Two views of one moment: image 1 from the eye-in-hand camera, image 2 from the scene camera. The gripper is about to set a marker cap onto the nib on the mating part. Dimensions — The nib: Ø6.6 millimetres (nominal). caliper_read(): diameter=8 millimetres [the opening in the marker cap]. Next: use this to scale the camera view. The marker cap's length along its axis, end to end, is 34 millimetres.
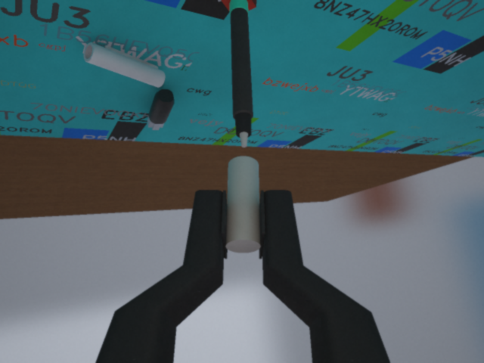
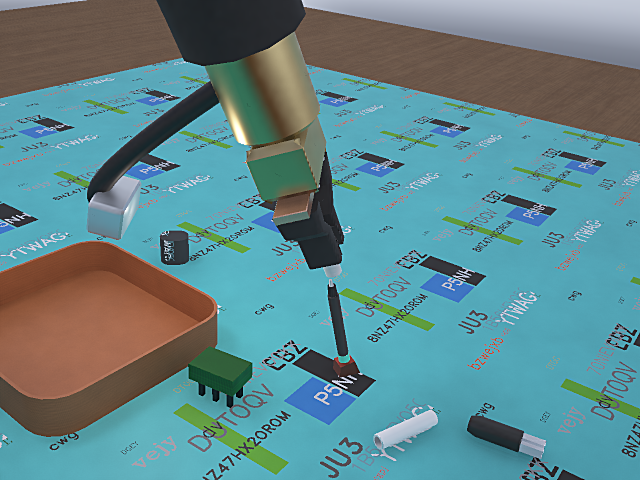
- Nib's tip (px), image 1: (244, 146)
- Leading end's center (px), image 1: (243, 164)
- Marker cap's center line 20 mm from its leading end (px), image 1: (243, 210)
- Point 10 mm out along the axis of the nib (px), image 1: (245, 169)
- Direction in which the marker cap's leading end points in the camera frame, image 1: [0.00, -0.84, 0.54]
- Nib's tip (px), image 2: (330, 279)
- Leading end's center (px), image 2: (333, 272)
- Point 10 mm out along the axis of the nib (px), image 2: (328, 268)
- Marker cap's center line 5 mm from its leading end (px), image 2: (331, 267)
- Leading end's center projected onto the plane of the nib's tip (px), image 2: (335, 279)
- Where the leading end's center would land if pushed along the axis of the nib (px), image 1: (242, 150)
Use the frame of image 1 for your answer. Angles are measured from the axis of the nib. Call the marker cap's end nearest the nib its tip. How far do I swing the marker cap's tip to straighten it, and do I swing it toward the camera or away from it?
9.1°, toward the camera
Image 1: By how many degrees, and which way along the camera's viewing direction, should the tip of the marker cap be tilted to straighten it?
9.1° toward the camera
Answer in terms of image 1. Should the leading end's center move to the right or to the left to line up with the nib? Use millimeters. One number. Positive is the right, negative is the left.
0.6
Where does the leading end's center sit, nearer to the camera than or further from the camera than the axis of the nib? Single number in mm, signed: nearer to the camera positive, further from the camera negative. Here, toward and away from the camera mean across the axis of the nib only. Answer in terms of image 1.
-3.4
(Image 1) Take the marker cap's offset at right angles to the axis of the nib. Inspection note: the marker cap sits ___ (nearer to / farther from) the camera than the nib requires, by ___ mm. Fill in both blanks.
Farther from, 3.4 mm
